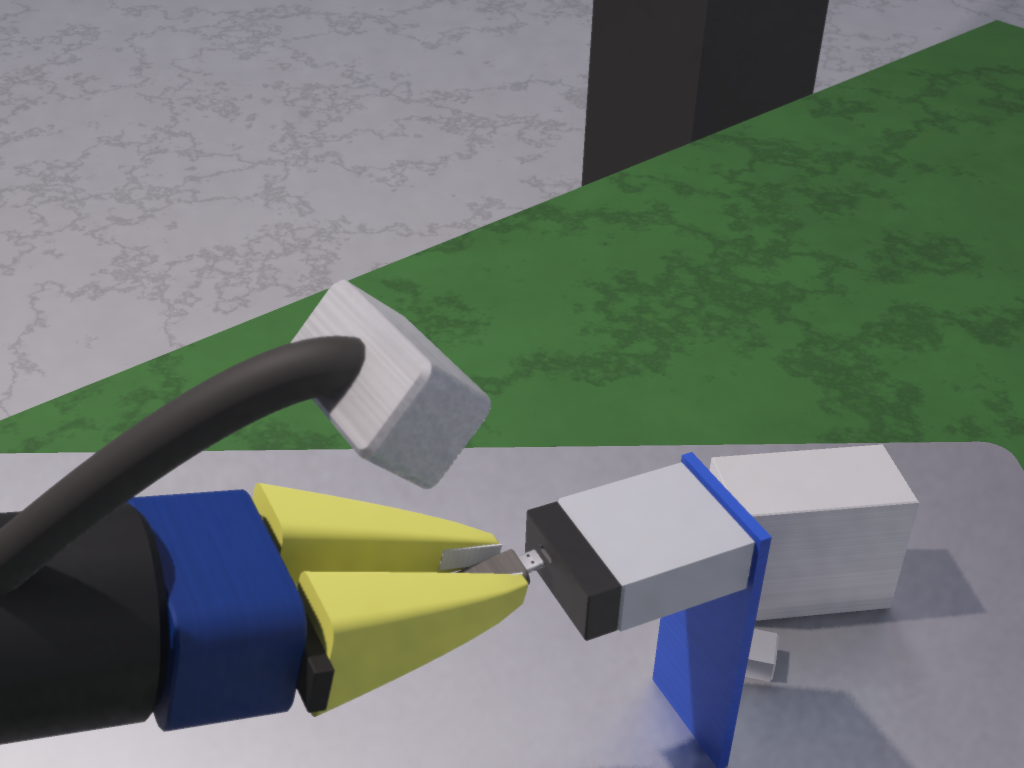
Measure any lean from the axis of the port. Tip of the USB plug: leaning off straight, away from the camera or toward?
Toward
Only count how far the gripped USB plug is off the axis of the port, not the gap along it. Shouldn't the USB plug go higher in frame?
Yes
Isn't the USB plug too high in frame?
No
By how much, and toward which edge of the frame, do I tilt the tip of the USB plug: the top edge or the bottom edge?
6° toward the bottom edge
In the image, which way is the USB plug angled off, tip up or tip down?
Tip up
